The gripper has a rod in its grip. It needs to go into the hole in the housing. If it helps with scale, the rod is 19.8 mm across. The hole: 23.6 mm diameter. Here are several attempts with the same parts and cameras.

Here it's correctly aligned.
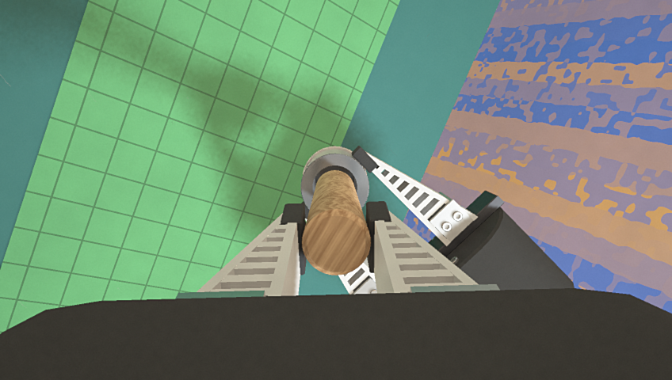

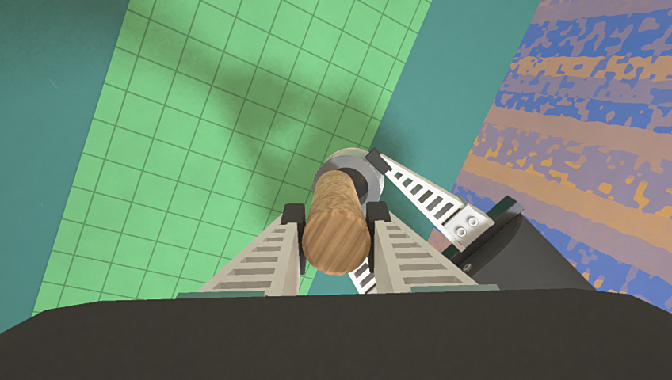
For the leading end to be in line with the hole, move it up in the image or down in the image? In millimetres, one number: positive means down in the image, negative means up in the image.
1.0

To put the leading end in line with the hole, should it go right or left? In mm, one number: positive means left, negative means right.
-5.3
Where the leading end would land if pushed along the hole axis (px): [336, 187]

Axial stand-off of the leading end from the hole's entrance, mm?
Can't tell exactly when looking along the axis: about 0 to 23 mm. A side view would settle it.

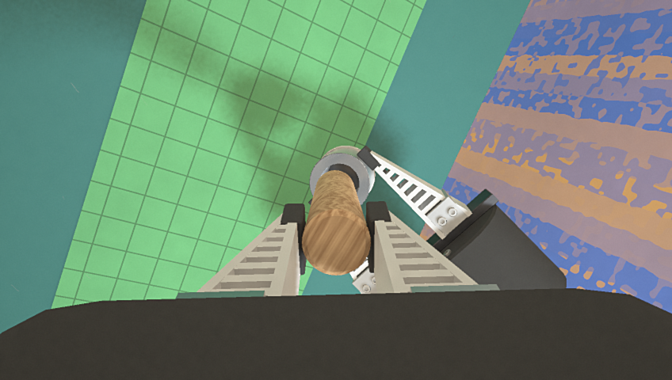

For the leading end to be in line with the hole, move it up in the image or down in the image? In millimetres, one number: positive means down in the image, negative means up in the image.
2.2

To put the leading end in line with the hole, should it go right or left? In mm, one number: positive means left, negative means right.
1.4
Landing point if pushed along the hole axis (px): [341, 179]

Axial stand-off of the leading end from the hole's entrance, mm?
Can't tell exactly when looking along the axis: about 26 to 52 mm. A side view would settle it.

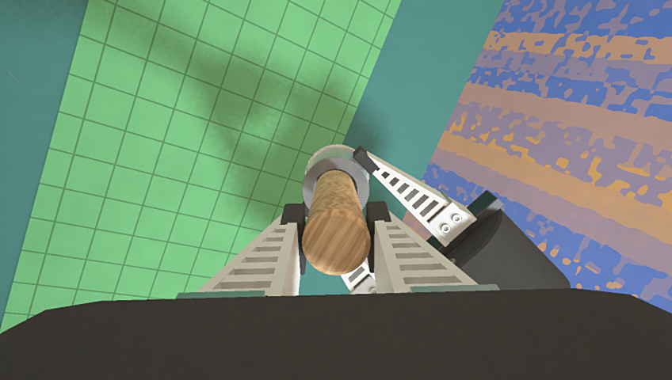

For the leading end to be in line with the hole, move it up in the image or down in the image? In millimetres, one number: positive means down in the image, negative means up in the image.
2.6

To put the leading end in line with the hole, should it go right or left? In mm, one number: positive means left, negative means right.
0.0
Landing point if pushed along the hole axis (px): [335, 185]

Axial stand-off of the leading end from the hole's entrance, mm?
Can't tell exactly when looking along the axis: about 3 to 26 mm. A side view would settle it.

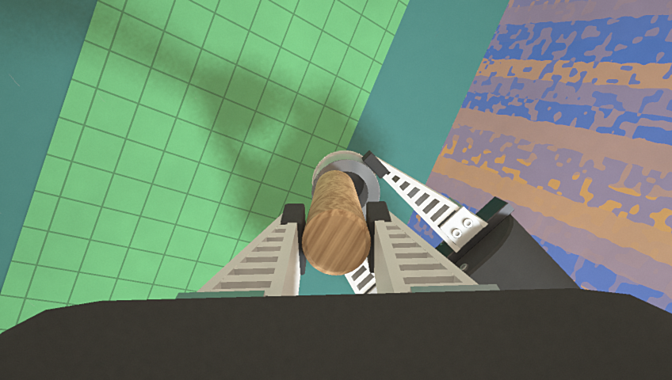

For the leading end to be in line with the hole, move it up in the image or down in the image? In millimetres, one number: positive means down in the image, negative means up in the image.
3.1

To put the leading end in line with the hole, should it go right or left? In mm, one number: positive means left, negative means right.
-5.7
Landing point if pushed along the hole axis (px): [334, 187]

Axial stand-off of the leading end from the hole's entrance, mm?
Can't tell exactly when looking along the axis: about 0 to 22 mm. A side view would settle it.

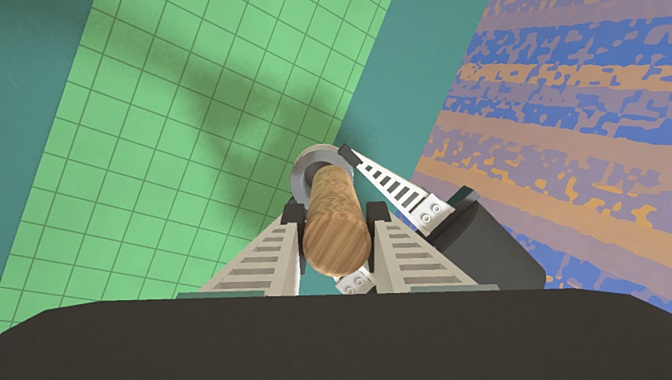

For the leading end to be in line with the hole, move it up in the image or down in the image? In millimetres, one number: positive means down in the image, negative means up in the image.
2.0

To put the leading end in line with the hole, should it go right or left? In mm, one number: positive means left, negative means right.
5.9
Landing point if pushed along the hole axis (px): [332, 178]

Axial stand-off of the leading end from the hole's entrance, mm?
Can't tell exactly when looking along the axis: about 16 to 41 mm. A side view would settle it.

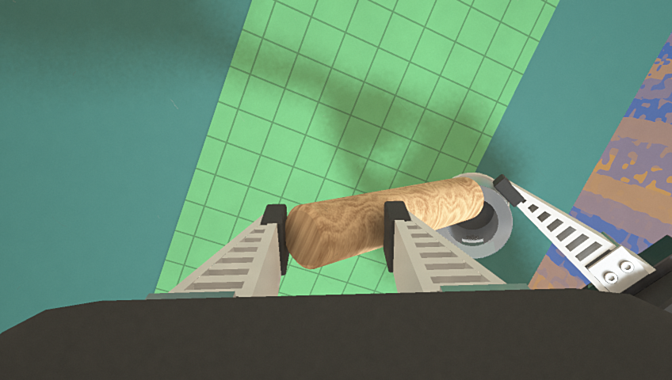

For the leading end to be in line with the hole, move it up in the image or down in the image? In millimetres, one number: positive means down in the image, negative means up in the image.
12.4

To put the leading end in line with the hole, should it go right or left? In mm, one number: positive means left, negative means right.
-3.8
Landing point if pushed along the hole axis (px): [464, 195]

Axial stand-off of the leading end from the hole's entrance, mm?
Can't tell exactly when looking along the axis: about 1 to 23 mm. A side view would settle it.
